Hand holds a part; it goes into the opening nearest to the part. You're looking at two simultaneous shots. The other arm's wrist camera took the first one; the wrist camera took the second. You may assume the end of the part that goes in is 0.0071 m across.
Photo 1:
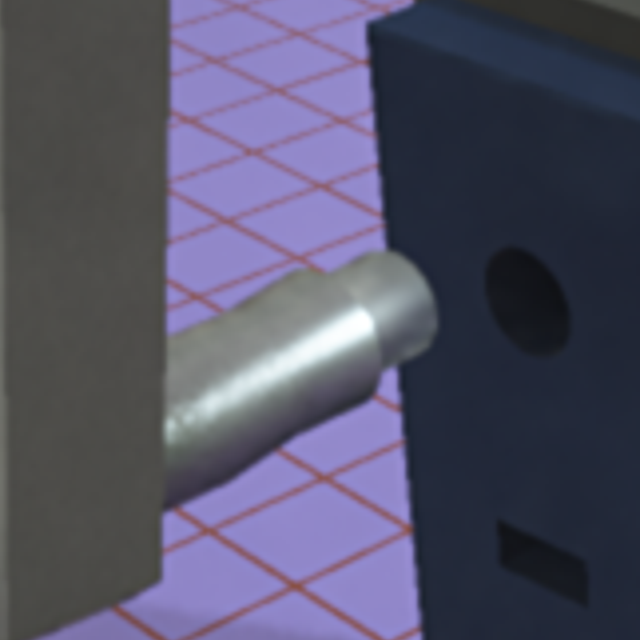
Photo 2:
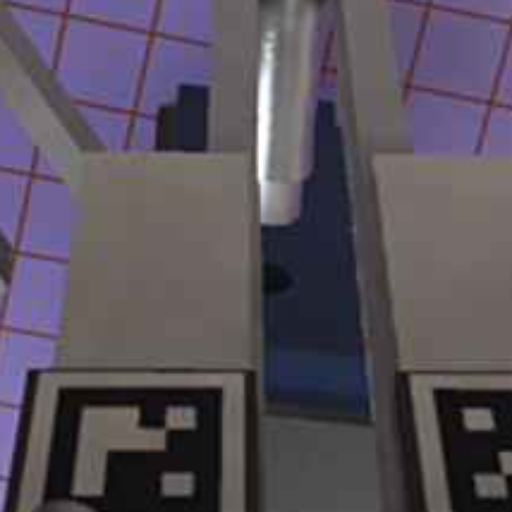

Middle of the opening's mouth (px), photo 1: (527, 303)
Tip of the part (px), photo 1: (397, 299)
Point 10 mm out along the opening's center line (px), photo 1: (420, 357)
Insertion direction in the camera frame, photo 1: [0.60, -0.42, 0.68]
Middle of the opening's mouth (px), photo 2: (261, 277)
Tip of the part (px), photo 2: (271, 212)
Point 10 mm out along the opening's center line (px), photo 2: (272, 208)
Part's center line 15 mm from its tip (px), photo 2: (280, 102)
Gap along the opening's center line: 12 mm
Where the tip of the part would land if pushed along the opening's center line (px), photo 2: (258, 297)
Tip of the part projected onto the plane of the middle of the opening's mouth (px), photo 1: (528, 236)
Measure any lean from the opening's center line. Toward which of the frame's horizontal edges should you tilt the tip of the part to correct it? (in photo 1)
Toward the bottom edge
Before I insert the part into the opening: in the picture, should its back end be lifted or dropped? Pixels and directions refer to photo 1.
Lifted
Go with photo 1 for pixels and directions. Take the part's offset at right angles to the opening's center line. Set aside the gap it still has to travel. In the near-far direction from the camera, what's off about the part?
It's too near the camera.
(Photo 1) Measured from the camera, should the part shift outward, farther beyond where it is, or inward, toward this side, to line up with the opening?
Outward
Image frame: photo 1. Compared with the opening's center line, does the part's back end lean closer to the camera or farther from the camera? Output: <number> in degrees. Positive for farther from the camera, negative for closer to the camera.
-3
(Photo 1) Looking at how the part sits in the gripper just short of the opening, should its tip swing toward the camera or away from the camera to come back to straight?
Its tip should swing 3° toward the camera.
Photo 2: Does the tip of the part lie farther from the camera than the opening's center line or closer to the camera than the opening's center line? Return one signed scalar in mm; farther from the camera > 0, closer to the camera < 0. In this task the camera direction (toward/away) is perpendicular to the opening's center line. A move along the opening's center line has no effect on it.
-5
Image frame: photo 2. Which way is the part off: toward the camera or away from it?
Toward the camera, 5 mm.
